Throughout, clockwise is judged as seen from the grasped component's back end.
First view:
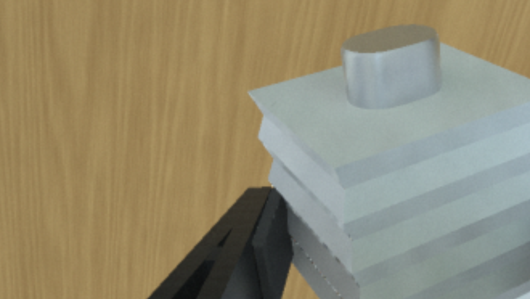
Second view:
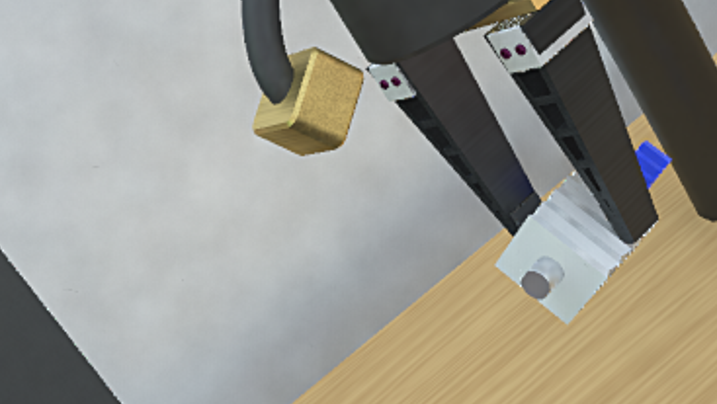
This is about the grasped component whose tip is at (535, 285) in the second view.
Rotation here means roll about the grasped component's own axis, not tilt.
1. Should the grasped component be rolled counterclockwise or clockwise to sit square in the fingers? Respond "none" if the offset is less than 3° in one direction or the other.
Counterclockwise
